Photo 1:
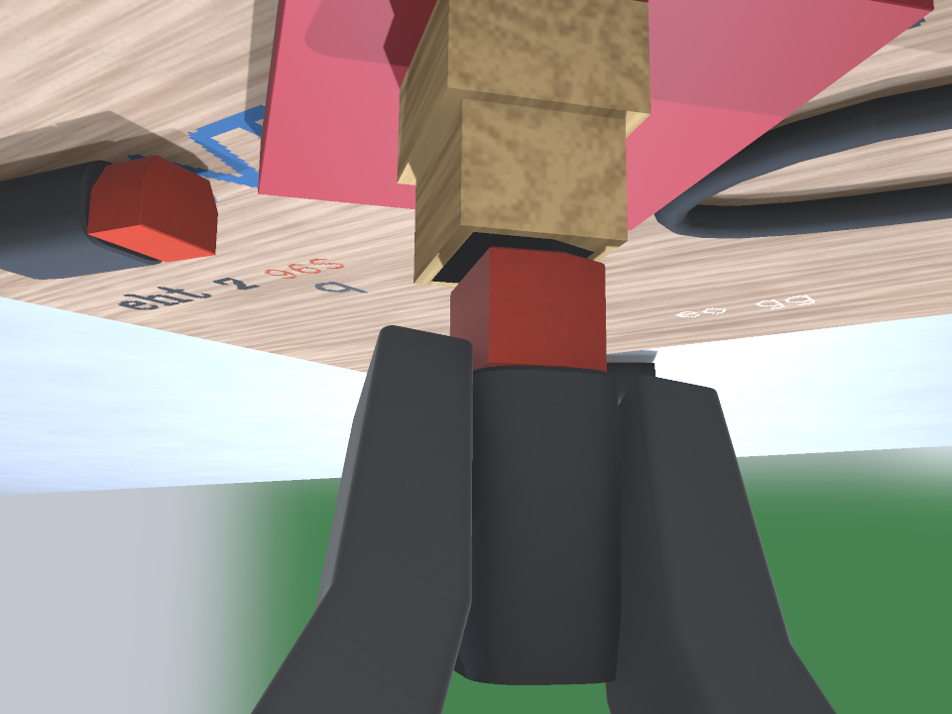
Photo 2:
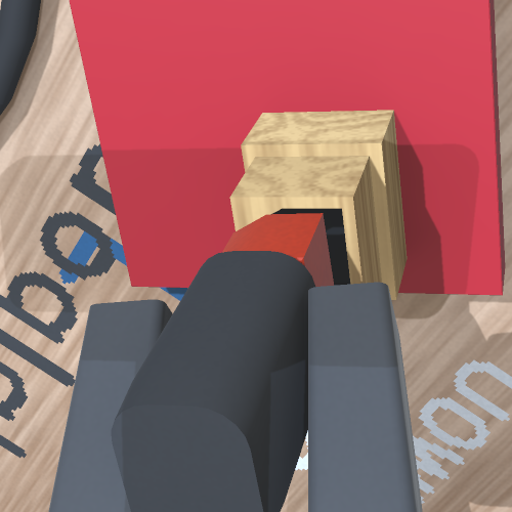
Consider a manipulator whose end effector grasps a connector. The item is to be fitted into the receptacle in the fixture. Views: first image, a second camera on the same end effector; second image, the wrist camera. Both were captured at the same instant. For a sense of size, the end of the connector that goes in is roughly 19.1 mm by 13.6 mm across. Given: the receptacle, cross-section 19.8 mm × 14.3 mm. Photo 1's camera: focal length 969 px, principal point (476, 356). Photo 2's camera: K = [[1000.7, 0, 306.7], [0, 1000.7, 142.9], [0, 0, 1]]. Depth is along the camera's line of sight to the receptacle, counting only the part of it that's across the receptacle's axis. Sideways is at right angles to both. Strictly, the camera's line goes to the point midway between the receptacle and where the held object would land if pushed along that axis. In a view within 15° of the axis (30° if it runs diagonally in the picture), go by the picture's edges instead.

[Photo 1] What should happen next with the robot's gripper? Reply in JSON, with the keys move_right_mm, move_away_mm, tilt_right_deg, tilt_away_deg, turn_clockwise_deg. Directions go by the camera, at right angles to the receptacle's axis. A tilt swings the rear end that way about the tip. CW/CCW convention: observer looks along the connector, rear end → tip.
{"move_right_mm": -1.7, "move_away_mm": -0.7, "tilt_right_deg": 0, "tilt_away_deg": 0, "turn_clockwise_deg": 2}
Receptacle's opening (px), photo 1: (512, 263)
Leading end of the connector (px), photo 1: (527, 274)
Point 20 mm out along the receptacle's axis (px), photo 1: (511, 441)
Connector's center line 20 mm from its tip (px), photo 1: (527, 451)
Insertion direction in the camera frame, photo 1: [0.01, -0.98, 0.19]
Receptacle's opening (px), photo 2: (300, 269)
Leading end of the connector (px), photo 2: (286, 272)
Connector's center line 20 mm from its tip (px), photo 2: (248, 356)
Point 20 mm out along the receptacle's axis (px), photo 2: (264, 352)
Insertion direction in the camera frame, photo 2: [0.22, -0.42, 0.88]
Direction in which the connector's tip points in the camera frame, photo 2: [0.22, -0.42, 0.88]
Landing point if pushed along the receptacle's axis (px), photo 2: (288, 268)
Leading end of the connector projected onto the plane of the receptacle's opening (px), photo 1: (527, 265)
